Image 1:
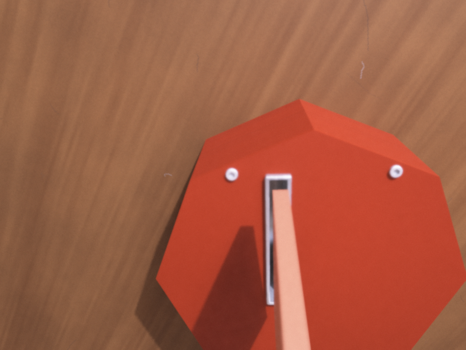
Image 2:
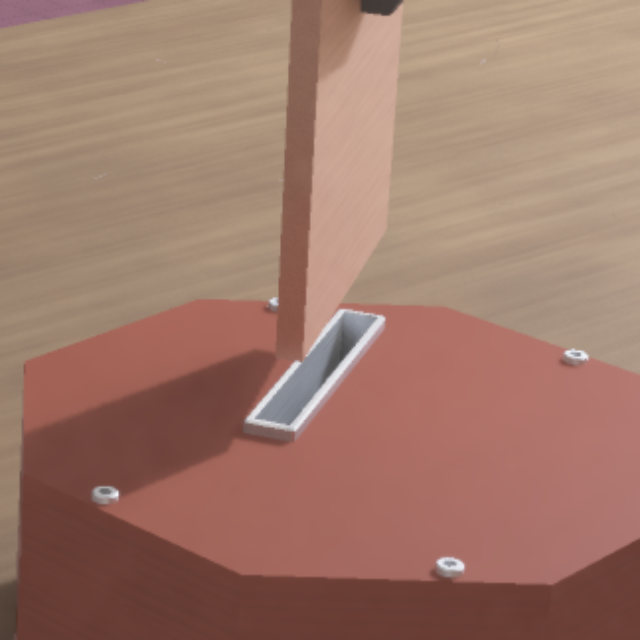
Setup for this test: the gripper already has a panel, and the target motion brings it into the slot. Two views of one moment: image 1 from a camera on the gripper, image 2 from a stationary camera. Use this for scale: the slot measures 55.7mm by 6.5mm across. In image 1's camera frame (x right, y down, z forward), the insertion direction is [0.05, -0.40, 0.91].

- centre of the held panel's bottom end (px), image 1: [280, 254]
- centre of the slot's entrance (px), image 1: [278, 246]
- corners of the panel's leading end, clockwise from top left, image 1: [272, 189], [288, 189], [286, 307], [273, 307]
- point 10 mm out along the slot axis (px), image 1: [279, 262]
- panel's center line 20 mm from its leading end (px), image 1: [284, 301]
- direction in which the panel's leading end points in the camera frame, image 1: [0.05, -0.51, 0.86]
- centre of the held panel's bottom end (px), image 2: [333, 291]
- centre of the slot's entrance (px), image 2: [318, 365]
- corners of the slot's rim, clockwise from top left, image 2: [344, 311], [377, 317], [289, 425], [253, 418]
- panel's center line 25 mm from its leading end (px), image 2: [340, 165]
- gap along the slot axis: 12 mm
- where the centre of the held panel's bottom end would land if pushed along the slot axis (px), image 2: [327, 355]
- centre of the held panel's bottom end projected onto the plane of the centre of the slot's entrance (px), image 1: [278, 234]
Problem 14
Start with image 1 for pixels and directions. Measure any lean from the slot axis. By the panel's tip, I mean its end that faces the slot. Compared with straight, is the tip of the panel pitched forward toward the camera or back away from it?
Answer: The tip is pitched forward toward the camera.
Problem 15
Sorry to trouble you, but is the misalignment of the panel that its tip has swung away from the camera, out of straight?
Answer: No
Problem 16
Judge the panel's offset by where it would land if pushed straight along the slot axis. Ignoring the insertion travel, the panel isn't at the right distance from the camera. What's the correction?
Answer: Move it farther from the camera.
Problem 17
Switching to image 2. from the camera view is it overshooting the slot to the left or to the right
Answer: to the right
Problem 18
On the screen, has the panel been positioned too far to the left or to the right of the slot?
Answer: It has been positioned too far to the right.
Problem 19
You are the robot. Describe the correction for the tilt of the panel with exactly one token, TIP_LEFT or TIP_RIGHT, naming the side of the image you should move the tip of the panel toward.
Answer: TIP_LEFT
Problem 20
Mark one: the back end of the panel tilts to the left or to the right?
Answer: left
